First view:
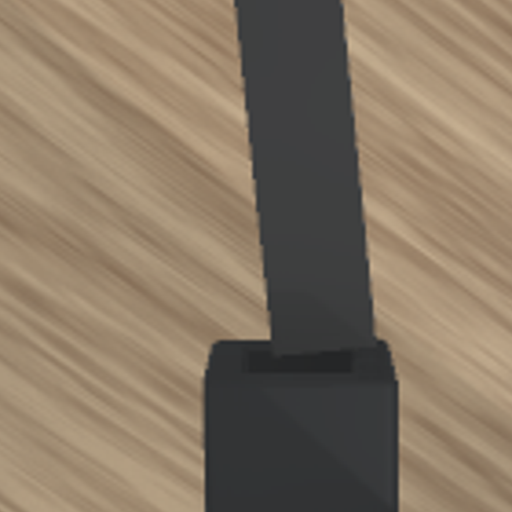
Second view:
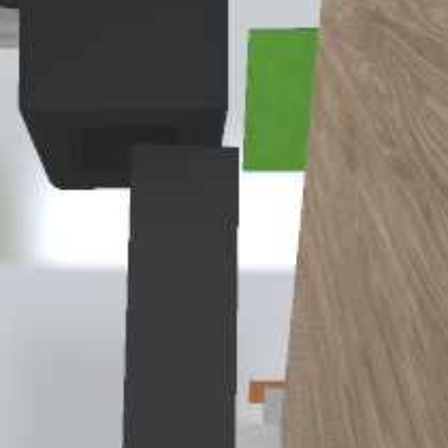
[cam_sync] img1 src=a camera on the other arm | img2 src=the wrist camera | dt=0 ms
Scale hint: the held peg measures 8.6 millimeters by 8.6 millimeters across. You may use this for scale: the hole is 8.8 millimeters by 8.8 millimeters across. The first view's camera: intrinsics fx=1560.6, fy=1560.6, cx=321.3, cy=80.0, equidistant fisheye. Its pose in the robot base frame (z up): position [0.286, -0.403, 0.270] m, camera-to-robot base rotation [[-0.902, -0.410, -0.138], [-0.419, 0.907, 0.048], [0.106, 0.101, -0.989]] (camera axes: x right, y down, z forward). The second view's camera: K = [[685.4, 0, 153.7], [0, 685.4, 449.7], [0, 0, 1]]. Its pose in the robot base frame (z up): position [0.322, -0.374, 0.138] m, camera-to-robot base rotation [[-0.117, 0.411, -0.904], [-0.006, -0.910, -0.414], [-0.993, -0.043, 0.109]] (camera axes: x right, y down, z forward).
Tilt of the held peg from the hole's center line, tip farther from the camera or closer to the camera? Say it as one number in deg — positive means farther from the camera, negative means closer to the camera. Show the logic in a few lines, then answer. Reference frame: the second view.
Tip at (182, 172)
20 mm back along its center line: (177, 402)
If it were straight, that would be at (182, 405)
The difference has a component of 2.0 px closer to the camera
At about 1.07 px/mm, that's 2.0 / 1.07 = 1.9 mm
Its rear end leans asin(1.9 / 20) = 5° that way, so its tip points farther from the camera
Answer: 5

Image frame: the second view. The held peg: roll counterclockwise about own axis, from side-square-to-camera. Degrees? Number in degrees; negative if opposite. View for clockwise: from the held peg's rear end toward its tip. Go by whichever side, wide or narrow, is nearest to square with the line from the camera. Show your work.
Across its tip, its midline runs from (132, 171) to (232, 174)
Square to the camera, that would run from (132, 172) to (232, 173)
So it's rolled about 2° clockwise
Answer: -2

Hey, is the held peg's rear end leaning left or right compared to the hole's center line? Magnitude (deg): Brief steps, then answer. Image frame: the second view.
Tip at (182, 172)
20 mm back along its center line: (177, 402)
If it were straight, that would be at (182, 405)
The difference has a component of 5.8 px left
At about 11.9 px/mm, that's 5.8 / 11.9 = 0.5 mm
Its rear end leans asin(0.5 / 20) = 1° that way, so its tip points right
Answer: left, 1°

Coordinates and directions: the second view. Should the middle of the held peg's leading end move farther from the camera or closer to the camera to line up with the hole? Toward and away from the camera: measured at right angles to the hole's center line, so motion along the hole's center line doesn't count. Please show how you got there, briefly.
The second view: tip at (182, 172), hole at (128, 154)
The first view: tip at (325, 338), hole at (299, 358)
Let g be the gap along the axis, d the offset away from the second view's camera, and s the offset to the right in the second view
s ≈ 4.6 mm
In the second view it looks 1.4 mm out along the axis: 0.91 g + 0.41 d - 0.02 s = 1.4
In the first view it looks 2.2 mm across the axis (right is positive): 1.0 d + 0.02 s = 2.2
Solving: g = 0.7 mm, d = 2.1 mm
Answer: closer

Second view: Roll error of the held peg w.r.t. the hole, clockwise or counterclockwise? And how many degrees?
clockwise, 2°
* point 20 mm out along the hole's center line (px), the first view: (297, 116)
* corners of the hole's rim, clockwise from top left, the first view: (247, 347), (351, 346), (355, 371), (244, 372)
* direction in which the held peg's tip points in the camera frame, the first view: [0.10, 0.99, 0.08]
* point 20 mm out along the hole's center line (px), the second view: (127, 395)
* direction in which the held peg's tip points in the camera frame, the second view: [0.03, -0.99, 0.11]
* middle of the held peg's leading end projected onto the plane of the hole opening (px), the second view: (182, 165)
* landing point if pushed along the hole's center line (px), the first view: (325, 346)
